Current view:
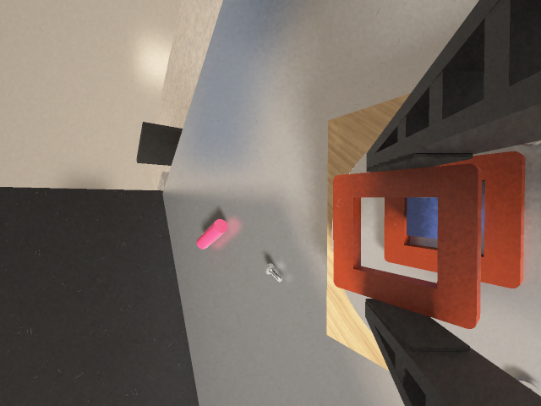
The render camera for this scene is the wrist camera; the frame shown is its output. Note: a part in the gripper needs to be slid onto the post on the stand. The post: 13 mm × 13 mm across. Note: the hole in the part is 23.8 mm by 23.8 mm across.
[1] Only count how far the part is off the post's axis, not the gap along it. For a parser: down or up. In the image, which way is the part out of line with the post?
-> down
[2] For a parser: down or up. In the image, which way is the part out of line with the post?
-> down
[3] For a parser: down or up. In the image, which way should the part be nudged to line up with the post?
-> up
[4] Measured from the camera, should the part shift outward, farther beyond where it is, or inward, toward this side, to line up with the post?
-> Inward
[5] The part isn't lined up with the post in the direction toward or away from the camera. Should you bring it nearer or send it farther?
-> Nearer
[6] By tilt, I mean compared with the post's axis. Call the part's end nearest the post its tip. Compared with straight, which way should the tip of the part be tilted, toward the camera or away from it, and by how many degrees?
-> Toward the camera, 4°
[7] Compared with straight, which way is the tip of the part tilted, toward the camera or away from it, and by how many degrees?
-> Away from the camera, 4°
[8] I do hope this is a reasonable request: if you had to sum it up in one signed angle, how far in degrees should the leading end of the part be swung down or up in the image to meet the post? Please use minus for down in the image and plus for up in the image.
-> -2°
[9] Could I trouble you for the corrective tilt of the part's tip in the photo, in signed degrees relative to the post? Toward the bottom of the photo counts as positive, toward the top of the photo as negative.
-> +2°
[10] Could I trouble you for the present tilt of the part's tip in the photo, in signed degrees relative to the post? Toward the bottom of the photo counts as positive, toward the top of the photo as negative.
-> -2°
